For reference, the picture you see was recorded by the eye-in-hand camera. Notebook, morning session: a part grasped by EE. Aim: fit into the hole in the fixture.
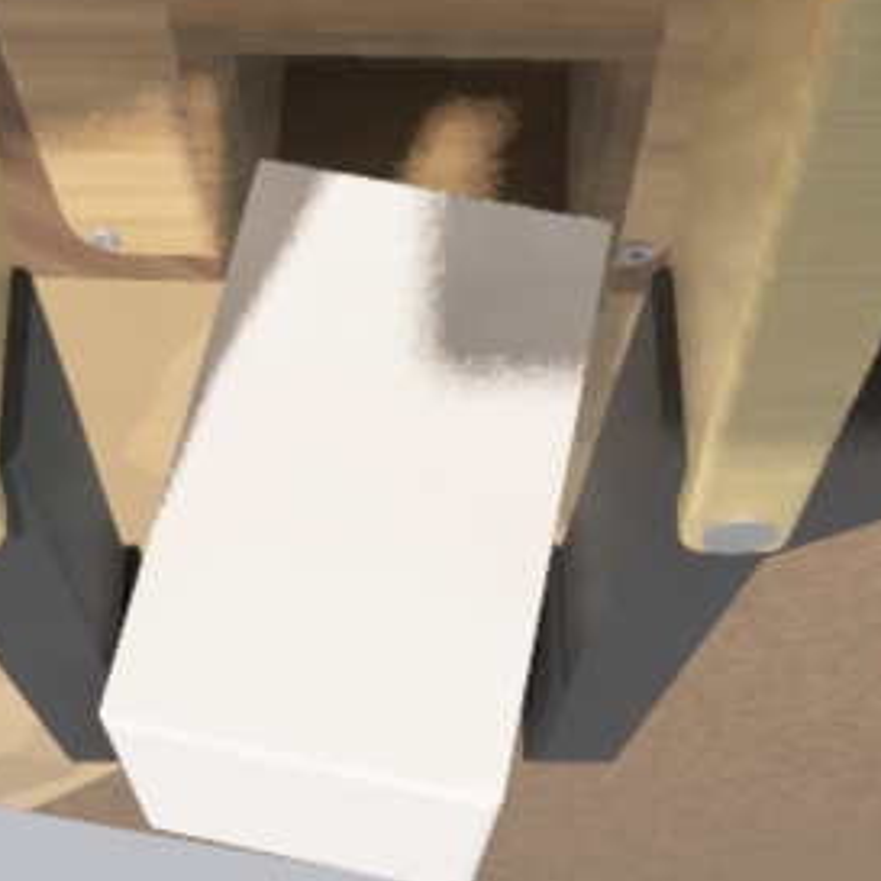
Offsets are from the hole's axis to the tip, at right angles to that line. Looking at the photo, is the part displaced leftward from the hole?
No
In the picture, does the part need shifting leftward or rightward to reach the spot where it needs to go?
It needs shifting leftward.
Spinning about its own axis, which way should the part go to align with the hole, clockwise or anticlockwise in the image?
It should go anticlockwise.
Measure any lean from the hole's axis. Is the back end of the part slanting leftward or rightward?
It slants leftward.
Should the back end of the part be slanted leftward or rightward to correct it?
It should be slanted rightward.
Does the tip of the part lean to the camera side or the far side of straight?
It leans to the far side, by 3°.
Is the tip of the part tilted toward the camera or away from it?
away
